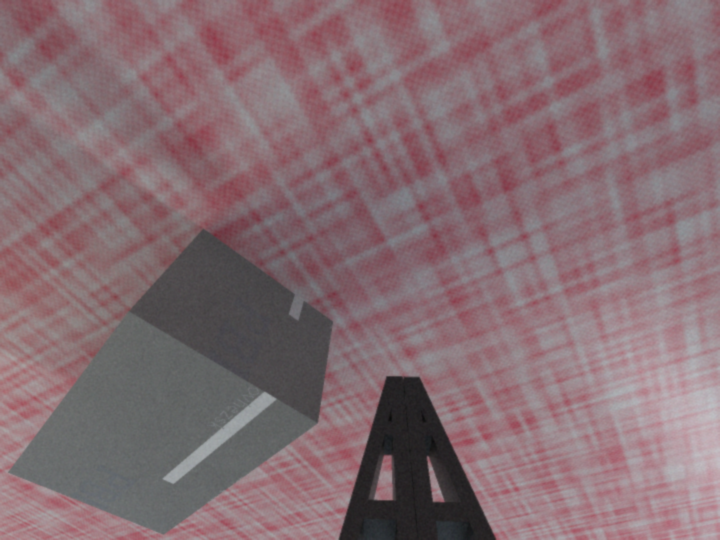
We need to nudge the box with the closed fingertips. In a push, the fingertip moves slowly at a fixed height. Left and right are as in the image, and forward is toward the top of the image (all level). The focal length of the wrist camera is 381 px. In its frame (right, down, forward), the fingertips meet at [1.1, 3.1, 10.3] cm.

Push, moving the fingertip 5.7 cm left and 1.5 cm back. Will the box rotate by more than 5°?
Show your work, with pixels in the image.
The push goes from [402, 384] to [204, 414].
In the image, it goes mostly left.
The center of mass is at [182, 391]. Projected to the push's height, it's at [166, 420].
The push's line passes through the center of mass.
Pushing left, through the center of mass, slides it with almost no turn.
Answer: No.
